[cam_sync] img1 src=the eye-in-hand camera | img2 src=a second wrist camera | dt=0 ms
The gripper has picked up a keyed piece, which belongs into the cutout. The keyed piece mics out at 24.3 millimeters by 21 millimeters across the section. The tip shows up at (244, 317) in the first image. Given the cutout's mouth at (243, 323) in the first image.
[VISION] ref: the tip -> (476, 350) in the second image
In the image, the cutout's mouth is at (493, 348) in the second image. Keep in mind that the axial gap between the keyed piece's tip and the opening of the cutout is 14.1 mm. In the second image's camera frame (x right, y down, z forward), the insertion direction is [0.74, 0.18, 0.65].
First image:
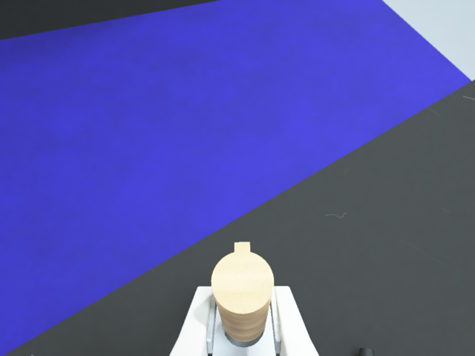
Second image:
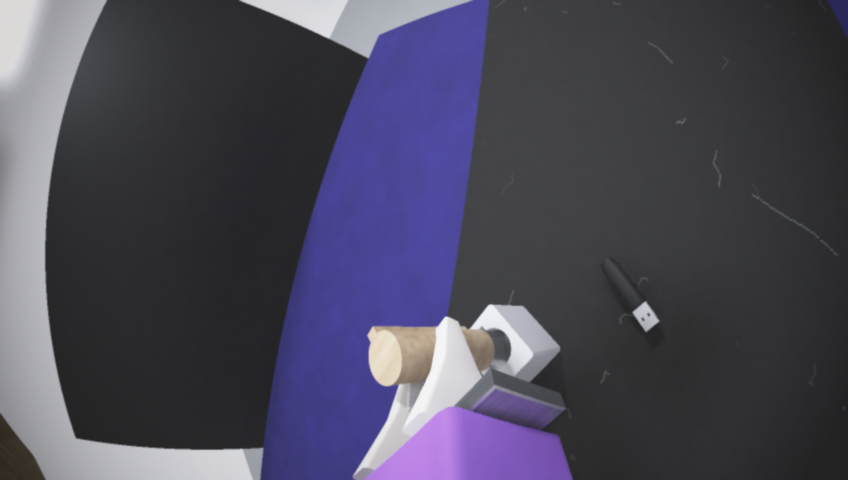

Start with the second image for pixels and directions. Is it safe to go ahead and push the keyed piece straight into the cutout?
Yes. It's lined up and straight, so push it straight in.
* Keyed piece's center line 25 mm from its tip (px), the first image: (243, 303)
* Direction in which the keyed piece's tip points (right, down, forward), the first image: [0.03, 0.57, 0.82]
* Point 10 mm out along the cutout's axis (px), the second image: (481, 350)
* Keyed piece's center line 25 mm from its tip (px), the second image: (440, 354)
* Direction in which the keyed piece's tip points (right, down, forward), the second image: [0.74, 0.17, 0.65]
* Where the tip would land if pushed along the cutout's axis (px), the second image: (493, 348)
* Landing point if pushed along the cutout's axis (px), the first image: (244, 323)
